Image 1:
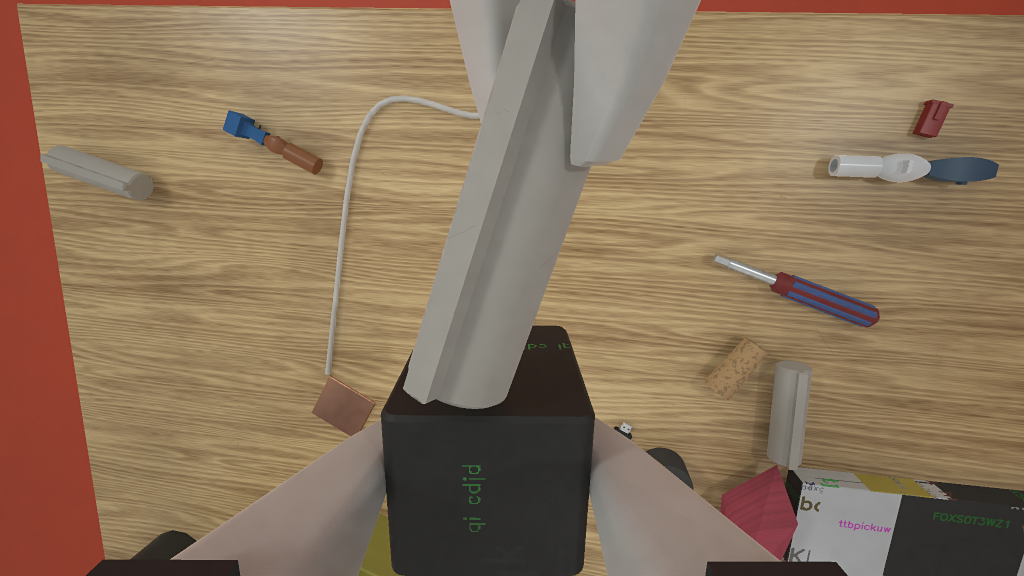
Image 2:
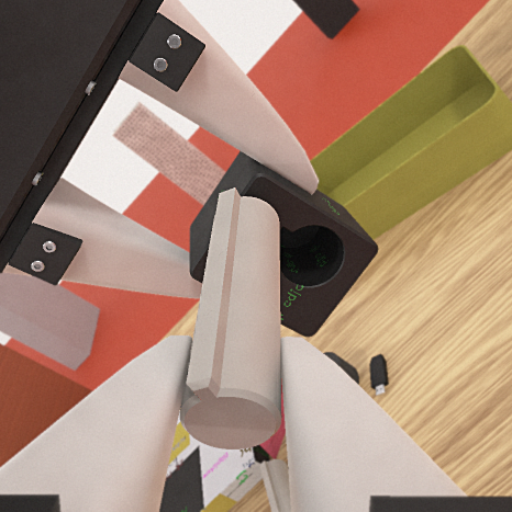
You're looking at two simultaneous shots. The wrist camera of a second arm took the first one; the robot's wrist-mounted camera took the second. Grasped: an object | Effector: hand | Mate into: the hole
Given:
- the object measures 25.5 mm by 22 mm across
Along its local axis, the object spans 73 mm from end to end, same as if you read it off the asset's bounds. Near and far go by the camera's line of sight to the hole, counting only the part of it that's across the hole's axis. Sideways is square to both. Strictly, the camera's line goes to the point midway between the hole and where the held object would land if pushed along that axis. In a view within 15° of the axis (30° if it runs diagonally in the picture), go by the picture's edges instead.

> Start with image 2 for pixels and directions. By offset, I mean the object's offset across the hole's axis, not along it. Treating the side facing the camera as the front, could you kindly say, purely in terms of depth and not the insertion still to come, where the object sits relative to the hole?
In front of it
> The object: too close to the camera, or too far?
Too close
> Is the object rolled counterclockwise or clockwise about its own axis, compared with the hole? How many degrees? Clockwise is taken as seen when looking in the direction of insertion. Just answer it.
clockwise, 31°
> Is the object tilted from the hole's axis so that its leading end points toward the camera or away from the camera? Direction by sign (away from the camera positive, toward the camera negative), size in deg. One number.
-11
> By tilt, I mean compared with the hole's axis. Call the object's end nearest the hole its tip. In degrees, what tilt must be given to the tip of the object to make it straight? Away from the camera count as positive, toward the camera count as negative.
+11°
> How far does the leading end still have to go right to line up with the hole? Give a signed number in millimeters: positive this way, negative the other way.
15.8
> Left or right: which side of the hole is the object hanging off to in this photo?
left
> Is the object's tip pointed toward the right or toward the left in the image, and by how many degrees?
Toward the right, 14°
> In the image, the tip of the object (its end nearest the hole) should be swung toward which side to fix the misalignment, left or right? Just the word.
left
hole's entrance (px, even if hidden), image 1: [471, 349]
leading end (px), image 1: [457, 382]
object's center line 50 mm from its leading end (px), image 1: [533, 153]
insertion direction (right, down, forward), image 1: [-0.02, 0.96, 0.28]
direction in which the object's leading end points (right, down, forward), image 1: [-0.32, 0.92, 0.24]
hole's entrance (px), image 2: [311, 257]
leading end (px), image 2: [246, 221]
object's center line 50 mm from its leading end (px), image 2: [237, 339]
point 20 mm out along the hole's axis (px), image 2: [326, 283]
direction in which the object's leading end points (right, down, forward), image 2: [0.01, -0.56, 0.83]
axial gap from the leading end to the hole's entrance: 5.4 mm
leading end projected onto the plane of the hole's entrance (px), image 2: [245, 216]
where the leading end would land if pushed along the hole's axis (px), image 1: [457, 404]
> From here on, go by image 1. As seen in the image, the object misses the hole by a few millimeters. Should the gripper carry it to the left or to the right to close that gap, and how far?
To the right, 3.5 mm
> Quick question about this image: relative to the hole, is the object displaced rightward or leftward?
It's displaced leftward.
